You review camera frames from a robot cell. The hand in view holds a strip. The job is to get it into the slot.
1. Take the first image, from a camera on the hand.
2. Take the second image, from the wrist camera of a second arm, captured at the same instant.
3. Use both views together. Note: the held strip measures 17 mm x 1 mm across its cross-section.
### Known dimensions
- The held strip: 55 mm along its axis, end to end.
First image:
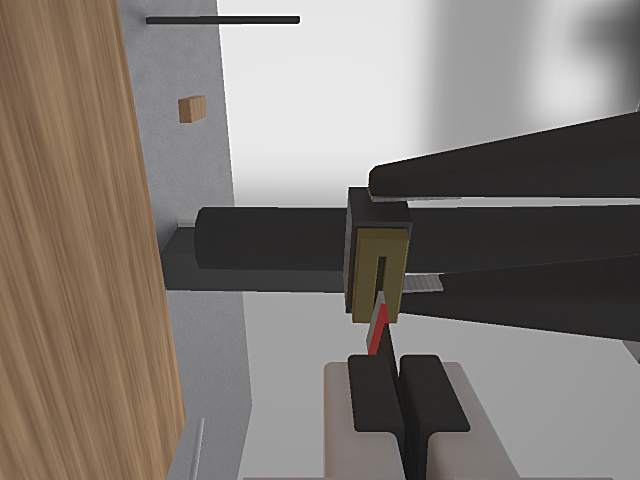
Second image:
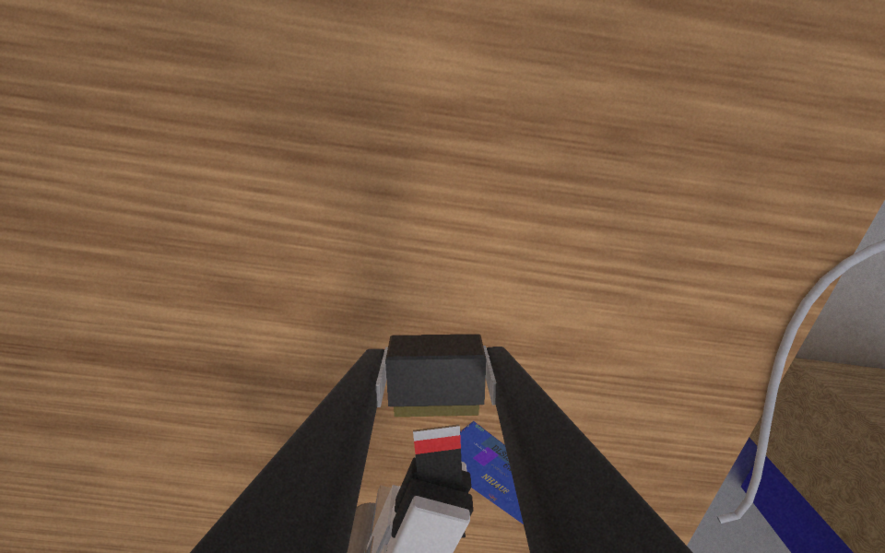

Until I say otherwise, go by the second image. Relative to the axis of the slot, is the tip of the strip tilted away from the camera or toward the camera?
away
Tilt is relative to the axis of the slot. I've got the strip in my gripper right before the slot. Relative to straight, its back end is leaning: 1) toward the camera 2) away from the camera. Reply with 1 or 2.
1
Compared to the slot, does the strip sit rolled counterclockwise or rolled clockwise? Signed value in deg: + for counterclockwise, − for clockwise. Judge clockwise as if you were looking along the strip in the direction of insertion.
-5.6
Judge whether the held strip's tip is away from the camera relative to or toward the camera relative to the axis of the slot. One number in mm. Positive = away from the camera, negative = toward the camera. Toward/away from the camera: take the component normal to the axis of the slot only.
2.4
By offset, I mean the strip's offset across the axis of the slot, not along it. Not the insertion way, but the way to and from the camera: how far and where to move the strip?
2.4 mm closer to the camera
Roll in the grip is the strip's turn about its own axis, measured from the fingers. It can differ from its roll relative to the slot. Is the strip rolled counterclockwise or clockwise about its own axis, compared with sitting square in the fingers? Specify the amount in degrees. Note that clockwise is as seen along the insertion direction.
clockwise, 6.9 degrees
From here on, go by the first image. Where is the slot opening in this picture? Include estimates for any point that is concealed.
(379, 284)
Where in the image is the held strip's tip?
(374, 316)
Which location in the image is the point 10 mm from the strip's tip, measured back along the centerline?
(379, 349)
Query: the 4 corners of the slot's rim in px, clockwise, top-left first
(378, 257), (386, 257), (379, 310), (373, 310)
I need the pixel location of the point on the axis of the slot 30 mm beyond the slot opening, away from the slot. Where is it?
(393, 376)
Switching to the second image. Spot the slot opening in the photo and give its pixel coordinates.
(436, 405)
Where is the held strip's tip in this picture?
(436, 428)
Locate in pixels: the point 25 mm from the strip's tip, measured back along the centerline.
(440, 482)
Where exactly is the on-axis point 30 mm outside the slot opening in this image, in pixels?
(437, 471)
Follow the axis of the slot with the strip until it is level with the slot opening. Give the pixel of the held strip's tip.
(436, 400)
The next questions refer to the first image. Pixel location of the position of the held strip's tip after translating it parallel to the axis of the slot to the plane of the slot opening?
(369, 284)
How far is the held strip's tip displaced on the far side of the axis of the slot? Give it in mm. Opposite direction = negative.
-0.6
